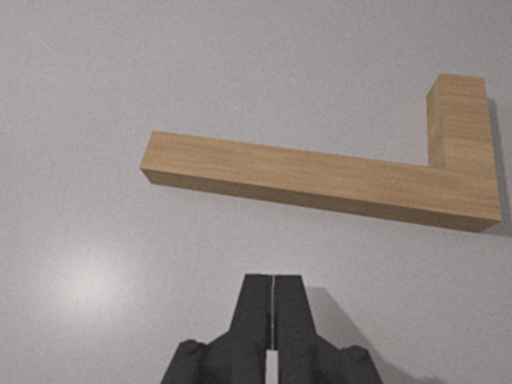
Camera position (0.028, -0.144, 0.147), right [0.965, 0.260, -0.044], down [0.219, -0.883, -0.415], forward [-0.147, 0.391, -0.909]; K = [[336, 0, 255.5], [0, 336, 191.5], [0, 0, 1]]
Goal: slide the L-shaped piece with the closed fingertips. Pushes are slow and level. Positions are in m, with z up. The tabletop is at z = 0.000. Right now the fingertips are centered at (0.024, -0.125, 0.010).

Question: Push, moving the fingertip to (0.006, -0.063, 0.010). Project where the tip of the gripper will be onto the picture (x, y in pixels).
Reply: (267, 151)

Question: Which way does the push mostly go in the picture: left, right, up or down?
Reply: up

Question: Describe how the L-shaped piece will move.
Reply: It slides, and turns clockwise by about 20° (seen from above).

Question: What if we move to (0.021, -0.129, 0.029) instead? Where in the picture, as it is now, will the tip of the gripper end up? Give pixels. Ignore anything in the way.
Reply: (261, 292)

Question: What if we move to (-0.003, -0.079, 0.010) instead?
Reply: (240, 174)

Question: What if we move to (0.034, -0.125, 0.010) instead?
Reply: (296, 298)
